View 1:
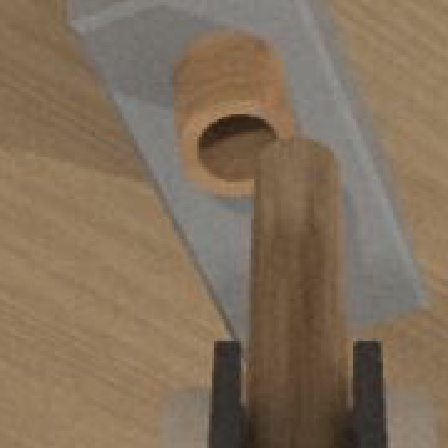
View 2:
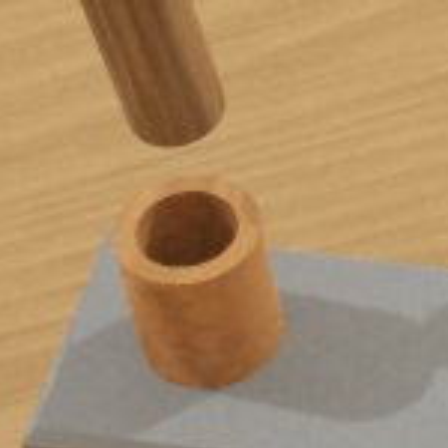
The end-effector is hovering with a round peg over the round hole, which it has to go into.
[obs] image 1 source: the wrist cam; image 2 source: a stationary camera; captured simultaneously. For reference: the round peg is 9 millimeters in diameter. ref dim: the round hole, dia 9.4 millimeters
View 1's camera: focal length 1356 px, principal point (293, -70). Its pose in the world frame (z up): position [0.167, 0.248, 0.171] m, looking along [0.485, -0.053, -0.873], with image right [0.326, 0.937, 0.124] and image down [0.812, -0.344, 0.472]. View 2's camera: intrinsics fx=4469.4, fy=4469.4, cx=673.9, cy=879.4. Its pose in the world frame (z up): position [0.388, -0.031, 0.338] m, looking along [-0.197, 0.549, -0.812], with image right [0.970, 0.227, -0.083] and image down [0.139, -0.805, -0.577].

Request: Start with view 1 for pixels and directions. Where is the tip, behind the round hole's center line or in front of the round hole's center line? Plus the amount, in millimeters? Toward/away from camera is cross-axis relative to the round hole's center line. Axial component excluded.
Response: 2.5 mm in front
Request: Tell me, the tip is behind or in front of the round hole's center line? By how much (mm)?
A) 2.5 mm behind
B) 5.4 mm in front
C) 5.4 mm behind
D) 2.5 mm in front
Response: D
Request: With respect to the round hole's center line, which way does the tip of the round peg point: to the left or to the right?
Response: right
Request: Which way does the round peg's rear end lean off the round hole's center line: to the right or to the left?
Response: left
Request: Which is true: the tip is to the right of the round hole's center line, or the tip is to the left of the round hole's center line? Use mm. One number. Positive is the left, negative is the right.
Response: -5.8
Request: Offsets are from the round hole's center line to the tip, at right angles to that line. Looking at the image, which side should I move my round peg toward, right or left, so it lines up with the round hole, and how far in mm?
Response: Left, 5.8 mm
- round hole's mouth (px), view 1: (238, 148)
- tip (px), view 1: (296, 171)
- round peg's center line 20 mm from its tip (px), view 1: (297, 308)
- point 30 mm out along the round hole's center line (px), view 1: (266, 347)
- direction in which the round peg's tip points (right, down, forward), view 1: [0.00, -0.48, 0.88]
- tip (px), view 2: (176, 107)
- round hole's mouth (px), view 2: (186, 229)
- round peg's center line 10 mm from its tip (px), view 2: (148, 34)
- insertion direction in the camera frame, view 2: [0.08, 0.58, 0.81]
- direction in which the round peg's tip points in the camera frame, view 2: [0.14, 0.48, 0.86]
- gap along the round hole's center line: 8.8 mm
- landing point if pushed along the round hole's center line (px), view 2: (193, 177)
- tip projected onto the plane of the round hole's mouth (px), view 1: (286, 121)
